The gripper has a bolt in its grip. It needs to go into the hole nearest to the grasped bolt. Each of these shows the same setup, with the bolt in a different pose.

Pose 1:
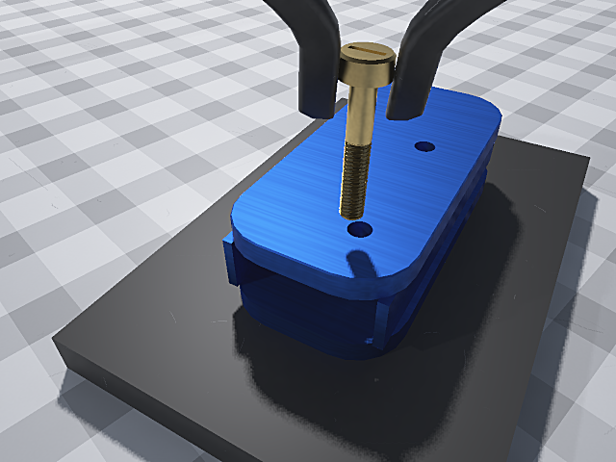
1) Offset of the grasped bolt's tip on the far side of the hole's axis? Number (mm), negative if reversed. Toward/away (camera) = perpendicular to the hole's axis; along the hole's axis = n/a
-3.9

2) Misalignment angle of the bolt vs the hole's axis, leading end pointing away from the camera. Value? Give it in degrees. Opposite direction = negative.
-1

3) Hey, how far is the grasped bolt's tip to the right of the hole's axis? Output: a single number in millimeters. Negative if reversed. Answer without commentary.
-2.4

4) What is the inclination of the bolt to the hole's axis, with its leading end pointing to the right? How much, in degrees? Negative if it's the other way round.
-2

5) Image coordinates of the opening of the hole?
(359, 229)

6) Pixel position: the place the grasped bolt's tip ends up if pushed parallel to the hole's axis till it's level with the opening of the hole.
(349, 238)

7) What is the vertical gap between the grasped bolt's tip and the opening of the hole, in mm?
7.8 mm

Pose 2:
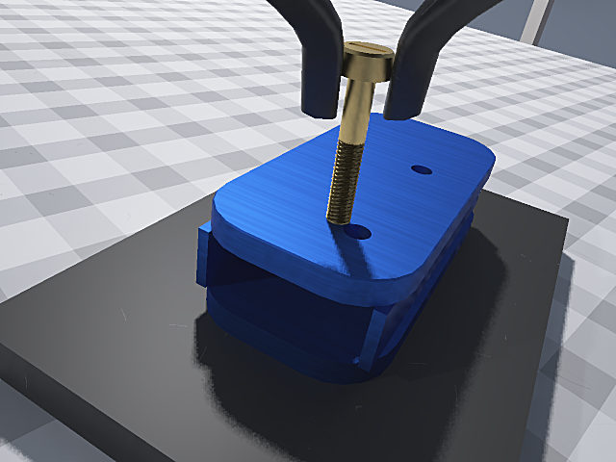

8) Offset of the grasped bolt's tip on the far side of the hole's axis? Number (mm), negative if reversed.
3.2

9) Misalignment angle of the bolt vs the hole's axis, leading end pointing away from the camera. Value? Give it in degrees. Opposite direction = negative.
1

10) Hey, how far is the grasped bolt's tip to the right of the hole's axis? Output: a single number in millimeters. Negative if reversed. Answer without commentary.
-5.0

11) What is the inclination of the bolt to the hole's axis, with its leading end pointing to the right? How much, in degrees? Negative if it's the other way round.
2

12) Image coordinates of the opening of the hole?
(357, 231)

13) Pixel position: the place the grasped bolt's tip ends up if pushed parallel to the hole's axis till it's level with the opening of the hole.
(338, 220)

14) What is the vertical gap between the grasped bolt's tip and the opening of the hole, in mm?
0.3 mm

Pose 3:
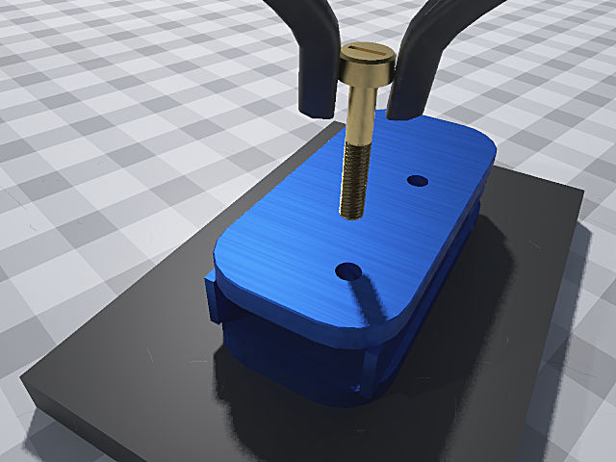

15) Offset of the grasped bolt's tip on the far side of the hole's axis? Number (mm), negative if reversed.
7.4

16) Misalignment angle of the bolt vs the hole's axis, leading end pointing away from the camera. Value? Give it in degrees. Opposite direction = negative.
0

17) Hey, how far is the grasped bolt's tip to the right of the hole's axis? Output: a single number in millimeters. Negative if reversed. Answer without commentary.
-0.7

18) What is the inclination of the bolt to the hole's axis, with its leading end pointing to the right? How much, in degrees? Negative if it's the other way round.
0

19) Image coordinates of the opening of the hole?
(348, 271)

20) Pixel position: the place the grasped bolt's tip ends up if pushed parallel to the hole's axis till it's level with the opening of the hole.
(347, 251)

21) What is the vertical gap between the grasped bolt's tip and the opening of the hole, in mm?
12.0 mm

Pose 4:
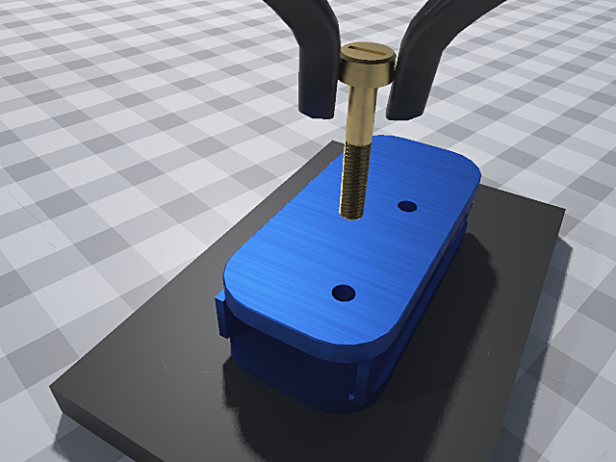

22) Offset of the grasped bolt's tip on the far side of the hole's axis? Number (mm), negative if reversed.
0.0

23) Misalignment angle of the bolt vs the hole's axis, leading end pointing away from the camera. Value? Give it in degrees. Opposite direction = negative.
0

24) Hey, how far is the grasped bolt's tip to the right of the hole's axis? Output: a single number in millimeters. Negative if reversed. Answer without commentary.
0.0

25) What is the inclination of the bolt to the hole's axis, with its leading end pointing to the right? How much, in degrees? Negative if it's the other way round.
0

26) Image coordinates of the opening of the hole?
(343, 293)

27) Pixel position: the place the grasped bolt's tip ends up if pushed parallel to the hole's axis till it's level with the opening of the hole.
(343, 293)

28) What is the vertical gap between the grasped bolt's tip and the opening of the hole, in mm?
27.1 mm

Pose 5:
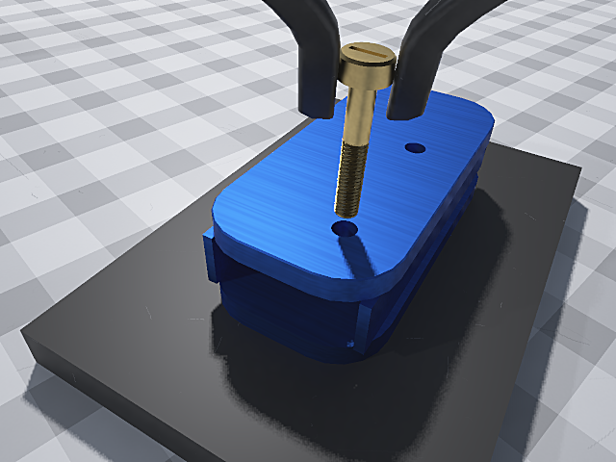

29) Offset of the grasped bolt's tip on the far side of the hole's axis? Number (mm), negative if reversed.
0.2

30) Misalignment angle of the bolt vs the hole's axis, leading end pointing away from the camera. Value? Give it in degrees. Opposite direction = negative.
1

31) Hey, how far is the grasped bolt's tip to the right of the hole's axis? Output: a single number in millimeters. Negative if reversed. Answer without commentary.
-0.1

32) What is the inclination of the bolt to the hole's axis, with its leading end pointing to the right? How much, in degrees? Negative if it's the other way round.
-2

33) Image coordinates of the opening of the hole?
(344, 228)

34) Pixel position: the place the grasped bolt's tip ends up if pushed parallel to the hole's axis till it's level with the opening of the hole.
(344, 228)

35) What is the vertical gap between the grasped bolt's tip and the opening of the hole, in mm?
5.1 mm

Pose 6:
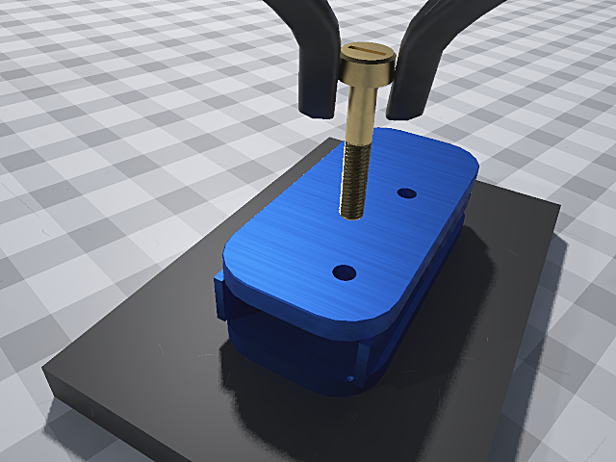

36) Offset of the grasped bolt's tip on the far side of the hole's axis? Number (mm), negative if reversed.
-3.4

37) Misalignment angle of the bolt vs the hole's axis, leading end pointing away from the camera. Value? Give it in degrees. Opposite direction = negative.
2

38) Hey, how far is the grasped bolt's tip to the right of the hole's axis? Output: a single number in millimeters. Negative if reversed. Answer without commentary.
0.0

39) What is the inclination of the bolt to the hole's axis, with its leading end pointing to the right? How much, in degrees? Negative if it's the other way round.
1

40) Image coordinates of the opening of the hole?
(344, 272)

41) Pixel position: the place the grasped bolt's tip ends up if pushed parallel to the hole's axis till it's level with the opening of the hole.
(343, 281)

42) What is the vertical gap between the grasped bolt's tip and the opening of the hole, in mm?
21.9 mm

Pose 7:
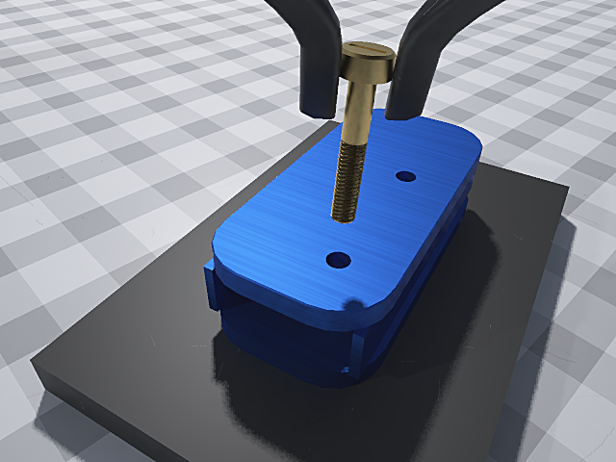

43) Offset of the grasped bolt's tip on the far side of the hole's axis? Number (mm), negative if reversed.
-2.6

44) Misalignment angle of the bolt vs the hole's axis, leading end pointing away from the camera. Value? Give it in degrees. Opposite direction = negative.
-5

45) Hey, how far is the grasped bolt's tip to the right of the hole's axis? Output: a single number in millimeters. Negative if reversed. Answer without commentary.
0.2

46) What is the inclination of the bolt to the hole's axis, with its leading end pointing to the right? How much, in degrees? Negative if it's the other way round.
-3

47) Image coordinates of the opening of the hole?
(338, 260)

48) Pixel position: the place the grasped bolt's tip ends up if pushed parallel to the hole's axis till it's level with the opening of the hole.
(338, 266)

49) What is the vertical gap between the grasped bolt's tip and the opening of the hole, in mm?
15.8 mm

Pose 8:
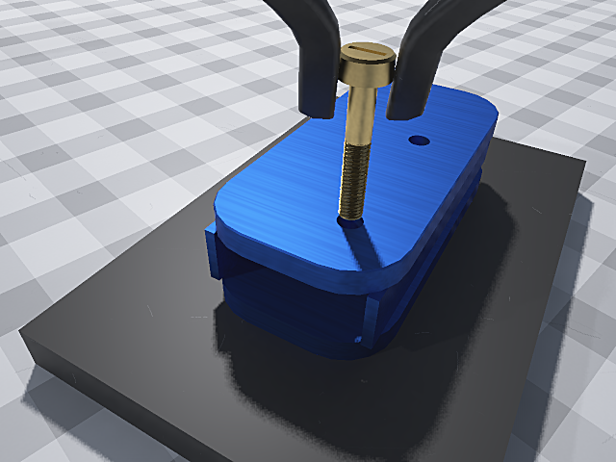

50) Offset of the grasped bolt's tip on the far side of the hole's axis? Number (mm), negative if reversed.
0.2

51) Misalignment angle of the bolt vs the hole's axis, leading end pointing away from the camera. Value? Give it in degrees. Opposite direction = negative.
0

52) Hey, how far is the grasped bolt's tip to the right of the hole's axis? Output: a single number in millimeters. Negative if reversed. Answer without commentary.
-0.1

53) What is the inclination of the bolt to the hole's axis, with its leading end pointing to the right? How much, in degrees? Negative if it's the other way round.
0

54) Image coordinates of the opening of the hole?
(350, 220)

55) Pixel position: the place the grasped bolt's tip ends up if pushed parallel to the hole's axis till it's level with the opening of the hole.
(349, 220)

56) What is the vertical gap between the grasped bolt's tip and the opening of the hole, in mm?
1.9 mm
